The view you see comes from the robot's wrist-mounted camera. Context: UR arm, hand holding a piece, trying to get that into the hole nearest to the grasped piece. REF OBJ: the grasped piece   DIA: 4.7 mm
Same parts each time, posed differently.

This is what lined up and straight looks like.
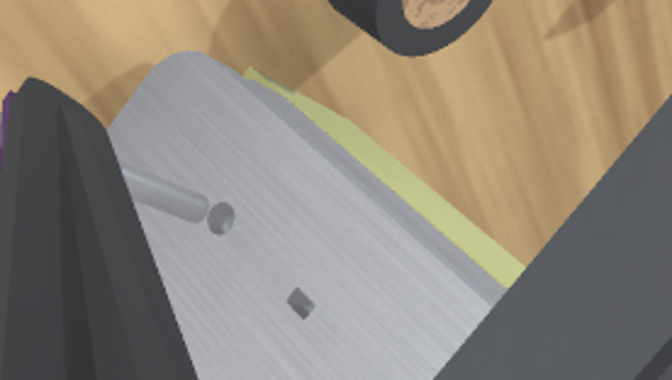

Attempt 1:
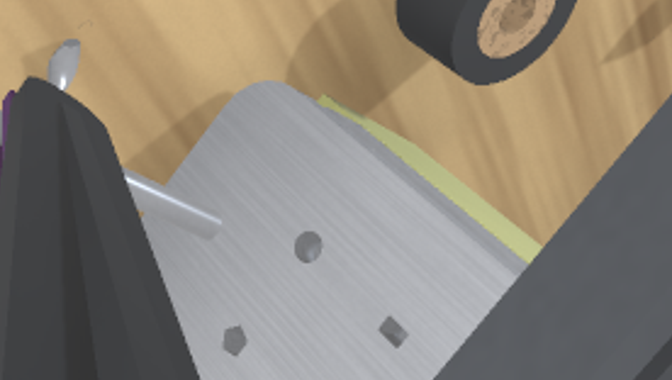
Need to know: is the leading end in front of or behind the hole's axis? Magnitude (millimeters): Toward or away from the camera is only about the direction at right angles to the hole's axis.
behind, 2 mm
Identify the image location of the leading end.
(212, 225)

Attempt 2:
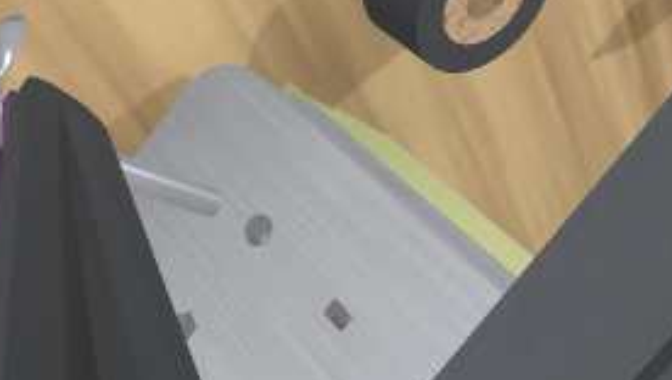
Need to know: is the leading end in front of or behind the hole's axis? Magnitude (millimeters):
behind, 1 mm
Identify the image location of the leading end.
(212, 202)
